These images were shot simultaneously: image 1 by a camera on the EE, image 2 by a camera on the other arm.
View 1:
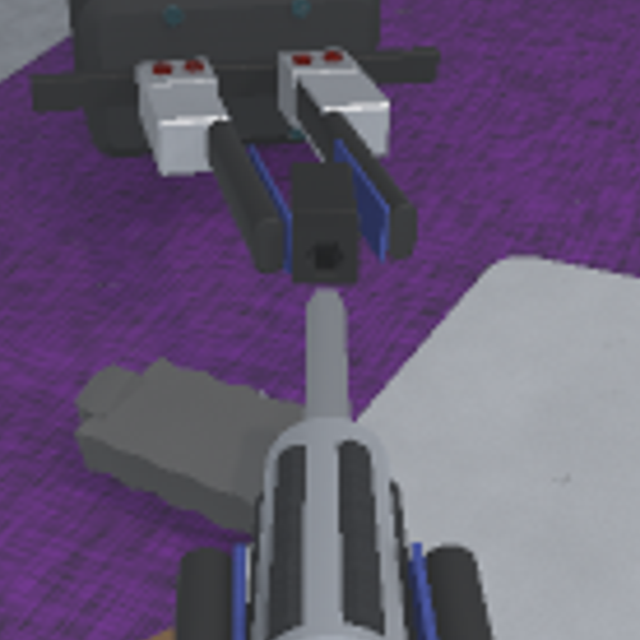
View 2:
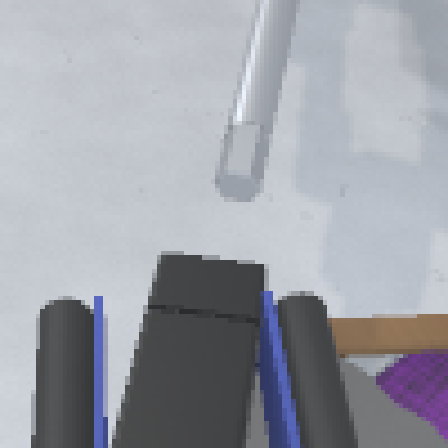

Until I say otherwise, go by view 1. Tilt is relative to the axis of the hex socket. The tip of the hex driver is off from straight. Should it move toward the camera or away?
toward
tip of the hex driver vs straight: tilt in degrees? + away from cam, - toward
+7°
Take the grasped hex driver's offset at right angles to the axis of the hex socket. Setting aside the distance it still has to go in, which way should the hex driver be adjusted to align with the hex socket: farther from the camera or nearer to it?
Farther
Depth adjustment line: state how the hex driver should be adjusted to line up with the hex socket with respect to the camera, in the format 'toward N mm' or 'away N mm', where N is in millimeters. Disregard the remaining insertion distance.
away 1.3 mm
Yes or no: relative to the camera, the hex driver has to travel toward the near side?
No
